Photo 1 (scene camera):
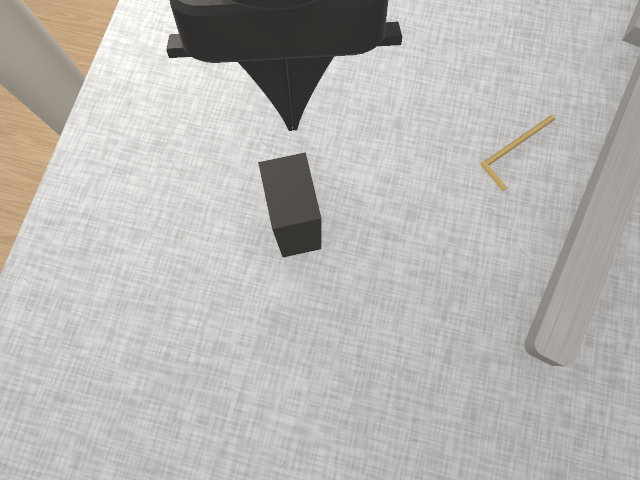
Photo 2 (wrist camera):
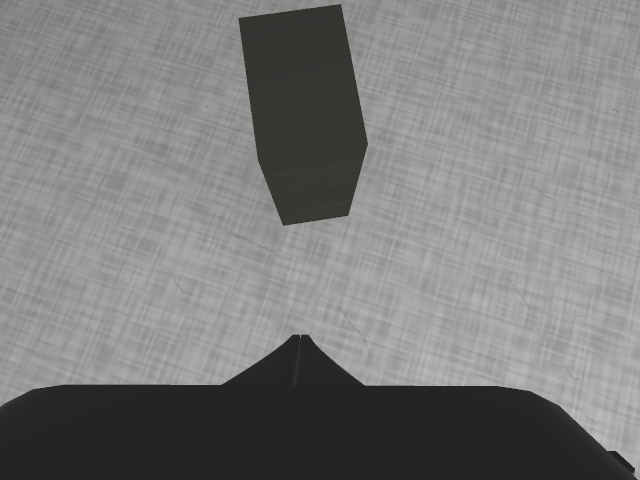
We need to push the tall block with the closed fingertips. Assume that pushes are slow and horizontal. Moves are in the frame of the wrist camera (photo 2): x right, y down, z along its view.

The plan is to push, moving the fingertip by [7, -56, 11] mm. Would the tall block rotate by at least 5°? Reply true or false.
true
